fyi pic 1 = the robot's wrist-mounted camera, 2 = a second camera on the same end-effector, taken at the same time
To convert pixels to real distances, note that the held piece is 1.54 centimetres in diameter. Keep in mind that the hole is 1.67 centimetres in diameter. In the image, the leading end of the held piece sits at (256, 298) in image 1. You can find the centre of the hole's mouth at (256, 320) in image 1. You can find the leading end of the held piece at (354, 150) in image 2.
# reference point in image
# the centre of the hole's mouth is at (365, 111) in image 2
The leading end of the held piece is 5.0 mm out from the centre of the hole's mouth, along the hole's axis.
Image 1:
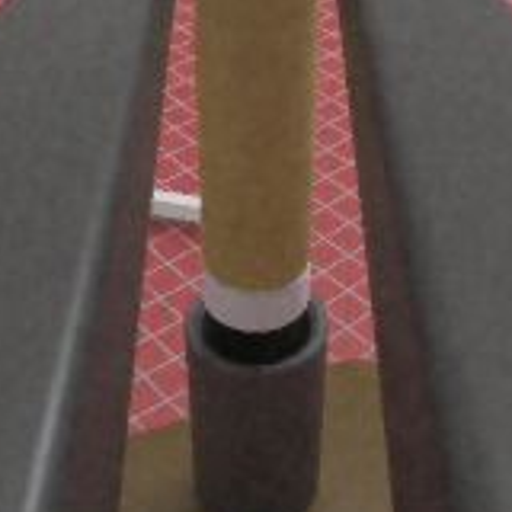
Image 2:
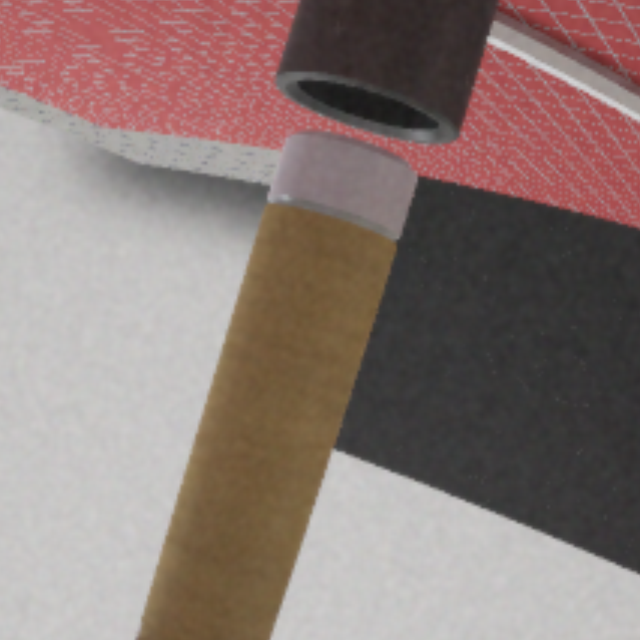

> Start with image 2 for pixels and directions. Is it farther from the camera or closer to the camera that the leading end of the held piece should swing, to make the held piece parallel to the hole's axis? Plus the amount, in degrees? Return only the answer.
0°
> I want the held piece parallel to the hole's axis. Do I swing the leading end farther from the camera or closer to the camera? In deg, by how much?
0°
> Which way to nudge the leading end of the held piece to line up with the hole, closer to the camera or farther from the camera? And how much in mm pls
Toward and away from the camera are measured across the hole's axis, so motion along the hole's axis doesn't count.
Farther, 0.1 mm
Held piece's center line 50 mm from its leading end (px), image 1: (256, 13)
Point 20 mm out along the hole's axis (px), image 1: (256, 224)
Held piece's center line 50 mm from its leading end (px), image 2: (227, 561)
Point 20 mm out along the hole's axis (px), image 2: (316, 273)
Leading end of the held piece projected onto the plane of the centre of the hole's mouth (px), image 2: (366, 111)
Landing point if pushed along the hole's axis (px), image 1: (256, 321)
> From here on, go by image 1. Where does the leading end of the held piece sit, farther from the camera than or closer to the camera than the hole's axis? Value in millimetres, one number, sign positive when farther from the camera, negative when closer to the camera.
-0.1
